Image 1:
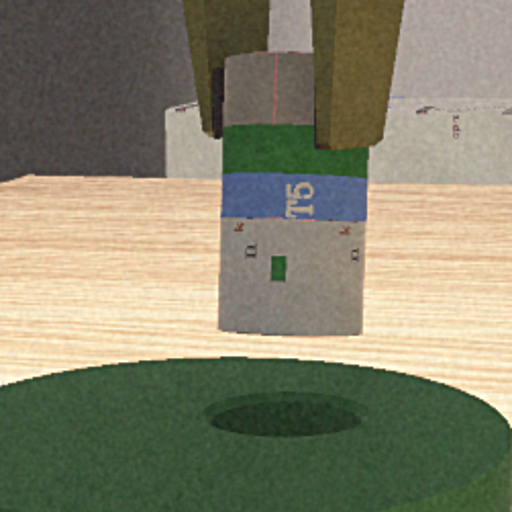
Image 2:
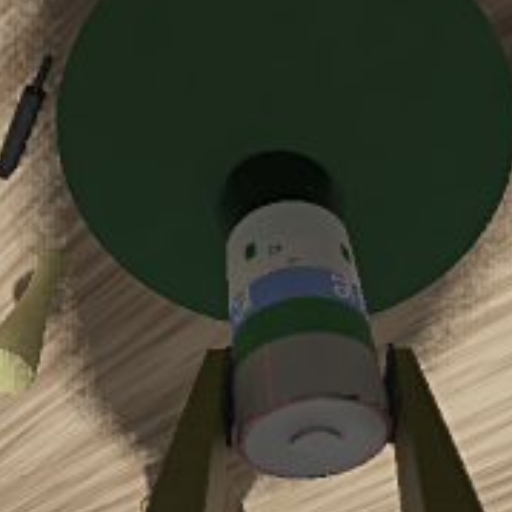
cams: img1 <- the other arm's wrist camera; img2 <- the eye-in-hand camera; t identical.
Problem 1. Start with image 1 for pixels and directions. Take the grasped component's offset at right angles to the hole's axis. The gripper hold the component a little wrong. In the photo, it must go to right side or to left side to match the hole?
Left side

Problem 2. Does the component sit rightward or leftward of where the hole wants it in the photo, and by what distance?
Rightward, 1 mm

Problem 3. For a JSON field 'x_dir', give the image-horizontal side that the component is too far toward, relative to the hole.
right

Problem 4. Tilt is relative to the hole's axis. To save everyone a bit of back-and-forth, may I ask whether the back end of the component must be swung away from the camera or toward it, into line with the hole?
Toward

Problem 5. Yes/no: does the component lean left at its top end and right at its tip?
no

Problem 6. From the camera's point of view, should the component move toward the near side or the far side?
Toward the near side.

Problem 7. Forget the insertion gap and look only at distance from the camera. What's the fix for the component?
Move it toward the camera.
